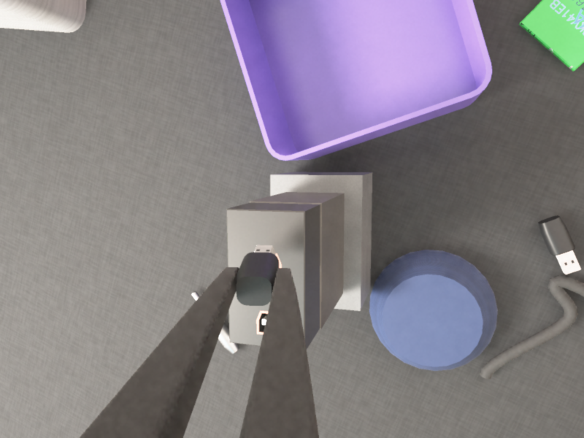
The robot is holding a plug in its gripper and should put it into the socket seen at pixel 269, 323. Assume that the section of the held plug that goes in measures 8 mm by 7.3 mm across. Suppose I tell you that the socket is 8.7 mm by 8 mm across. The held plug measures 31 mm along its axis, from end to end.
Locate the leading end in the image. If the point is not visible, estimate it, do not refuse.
(264, 254)
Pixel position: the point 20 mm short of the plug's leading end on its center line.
(258, 276)
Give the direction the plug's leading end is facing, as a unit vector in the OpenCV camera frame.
[0.07, -0.28, 0.96]
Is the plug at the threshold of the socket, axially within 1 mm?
No
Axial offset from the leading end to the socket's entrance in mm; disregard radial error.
8 mm
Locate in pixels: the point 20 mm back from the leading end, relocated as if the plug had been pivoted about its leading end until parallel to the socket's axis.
(244, 266)
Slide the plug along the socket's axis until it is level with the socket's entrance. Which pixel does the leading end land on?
(272, 250)
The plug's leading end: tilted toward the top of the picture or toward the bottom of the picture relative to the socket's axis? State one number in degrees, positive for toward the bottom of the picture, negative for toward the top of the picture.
-9
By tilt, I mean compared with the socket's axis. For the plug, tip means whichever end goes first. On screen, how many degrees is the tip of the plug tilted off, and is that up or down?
9°, up
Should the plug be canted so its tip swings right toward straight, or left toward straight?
Right
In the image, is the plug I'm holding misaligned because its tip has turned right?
No
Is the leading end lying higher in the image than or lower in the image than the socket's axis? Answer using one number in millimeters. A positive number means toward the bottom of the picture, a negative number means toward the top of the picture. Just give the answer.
-30
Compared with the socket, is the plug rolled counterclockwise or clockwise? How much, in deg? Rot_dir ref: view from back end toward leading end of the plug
1° clockwise
